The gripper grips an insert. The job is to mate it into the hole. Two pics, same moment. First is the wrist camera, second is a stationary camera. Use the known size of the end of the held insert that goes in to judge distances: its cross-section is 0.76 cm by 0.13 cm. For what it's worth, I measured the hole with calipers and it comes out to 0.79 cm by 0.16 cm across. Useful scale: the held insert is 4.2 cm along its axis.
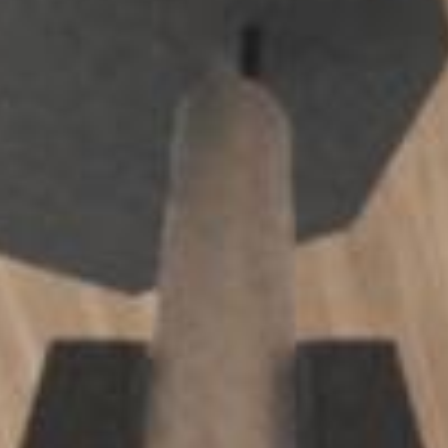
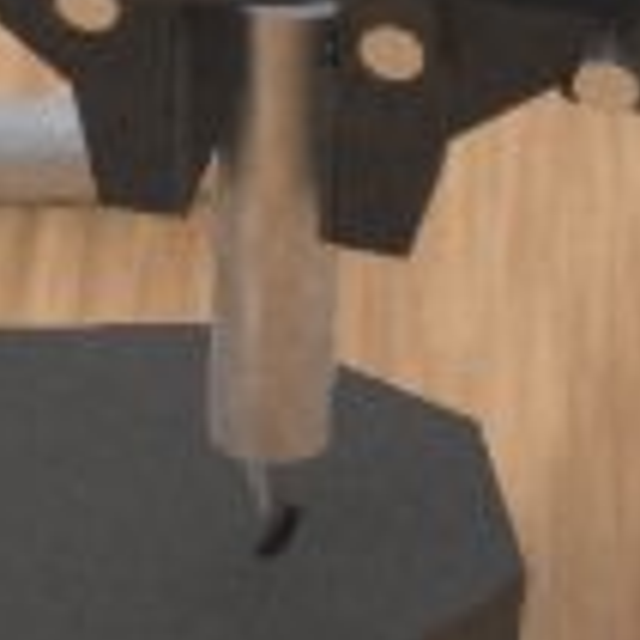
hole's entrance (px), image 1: (250, 62)
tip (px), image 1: (235, 78)
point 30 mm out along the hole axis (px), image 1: (260, 349)
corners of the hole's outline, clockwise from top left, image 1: (242, 27), (260, 27), (259, 97), (241, 97)
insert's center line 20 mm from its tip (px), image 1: (228, 259)
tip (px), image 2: (264, 497)
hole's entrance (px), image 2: (279, 531)
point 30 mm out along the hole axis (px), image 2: (313, 176)
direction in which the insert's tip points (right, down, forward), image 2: [0.04, 0.81, 0.59]
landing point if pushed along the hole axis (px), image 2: (261, 526)
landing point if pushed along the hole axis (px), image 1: (235, 60)

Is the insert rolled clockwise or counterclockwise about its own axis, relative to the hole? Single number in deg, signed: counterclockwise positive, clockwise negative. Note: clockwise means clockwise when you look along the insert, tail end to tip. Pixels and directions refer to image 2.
27.1

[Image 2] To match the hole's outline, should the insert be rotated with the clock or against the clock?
with

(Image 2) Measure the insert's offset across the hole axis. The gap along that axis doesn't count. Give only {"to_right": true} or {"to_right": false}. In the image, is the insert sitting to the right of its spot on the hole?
{"to_right": false}

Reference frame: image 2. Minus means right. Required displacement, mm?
-1.4 mm

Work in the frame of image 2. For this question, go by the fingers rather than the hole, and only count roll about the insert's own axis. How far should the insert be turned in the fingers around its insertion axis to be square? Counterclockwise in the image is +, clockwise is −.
-27.2°

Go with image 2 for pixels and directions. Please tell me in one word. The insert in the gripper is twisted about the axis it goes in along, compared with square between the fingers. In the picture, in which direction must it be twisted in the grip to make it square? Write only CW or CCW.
CW

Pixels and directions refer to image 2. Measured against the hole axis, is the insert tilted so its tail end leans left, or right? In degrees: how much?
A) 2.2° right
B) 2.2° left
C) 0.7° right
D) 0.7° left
B

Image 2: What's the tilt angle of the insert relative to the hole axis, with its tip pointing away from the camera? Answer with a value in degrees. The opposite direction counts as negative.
0.0

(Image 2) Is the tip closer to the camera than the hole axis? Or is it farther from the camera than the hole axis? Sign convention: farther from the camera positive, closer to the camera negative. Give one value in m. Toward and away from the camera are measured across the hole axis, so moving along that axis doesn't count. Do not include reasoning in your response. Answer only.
0.0006

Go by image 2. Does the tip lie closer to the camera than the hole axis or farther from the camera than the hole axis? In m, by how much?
0.0006 m farther
